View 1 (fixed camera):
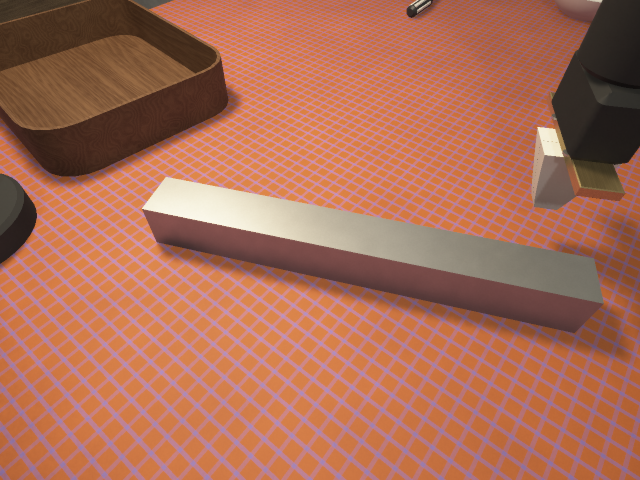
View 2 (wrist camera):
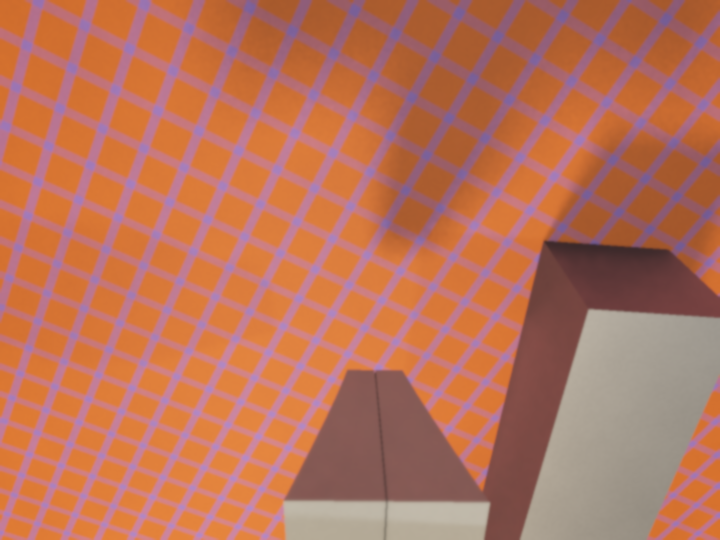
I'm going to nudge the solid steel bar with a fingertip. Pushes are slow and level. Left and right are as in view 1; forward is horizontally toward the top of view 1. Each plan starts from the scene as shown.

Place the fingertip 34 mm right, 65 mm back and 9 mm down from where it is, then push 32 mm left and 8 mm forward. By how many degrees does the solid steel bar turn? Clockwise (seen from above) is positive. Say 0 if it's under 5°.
0

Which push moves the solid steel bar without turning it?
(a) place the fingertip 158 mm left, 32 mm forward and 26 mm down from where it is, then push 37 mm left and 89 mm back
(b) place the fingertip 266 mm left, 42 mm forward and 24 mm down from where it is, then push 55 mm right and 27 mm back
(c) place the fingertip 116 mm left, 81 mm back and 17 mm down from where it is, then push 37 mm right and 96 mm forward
(b)

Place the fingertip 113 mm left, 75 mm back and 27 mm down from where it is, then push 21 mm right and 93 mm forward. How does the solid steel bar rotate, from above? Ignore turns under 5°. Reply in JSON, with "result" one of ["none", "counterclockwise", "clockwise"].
{"result": "counterclockwise"}
